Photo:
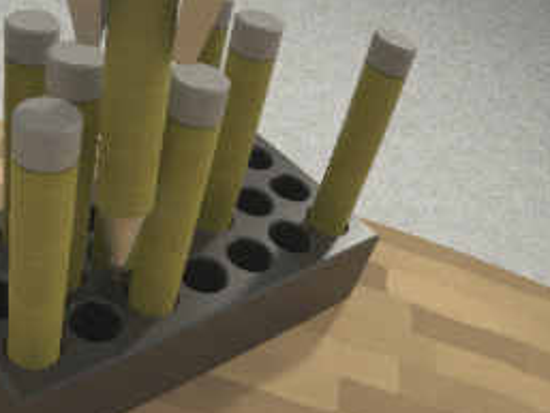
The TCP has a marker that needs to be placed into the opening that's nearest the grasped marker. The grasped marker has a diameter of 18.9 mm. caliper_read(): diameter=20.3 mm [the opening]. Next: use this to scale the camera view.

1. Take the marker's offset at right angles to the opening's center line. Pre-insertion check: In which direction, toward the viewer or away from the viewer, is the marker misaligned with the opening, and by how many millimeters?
Away from the viewer, 2 mm
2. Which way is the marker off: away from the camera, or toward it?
away
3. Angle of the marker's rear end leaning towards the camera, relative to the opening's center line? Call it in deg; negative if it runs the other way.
0
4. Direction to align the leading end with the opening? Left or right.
left
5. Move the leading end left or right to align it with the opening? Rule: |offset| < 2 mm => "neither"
left
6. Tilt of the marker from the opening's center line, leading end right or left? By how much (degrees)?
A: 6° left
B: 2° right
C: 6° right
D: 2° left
B
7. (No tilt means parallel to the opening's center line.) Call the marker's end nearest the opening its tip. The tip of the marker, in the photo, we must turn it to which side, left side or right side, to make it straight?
left
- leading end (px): [115, 279]
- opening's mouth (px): [95, 319]
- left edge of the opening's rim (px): [69, 314]
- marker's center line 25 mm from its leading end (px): [121, 226]
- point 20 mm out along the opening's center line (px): [101, 283]
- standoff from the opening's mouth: 21 mm
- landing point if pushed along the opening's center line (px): [108, 318]
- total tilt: 2°
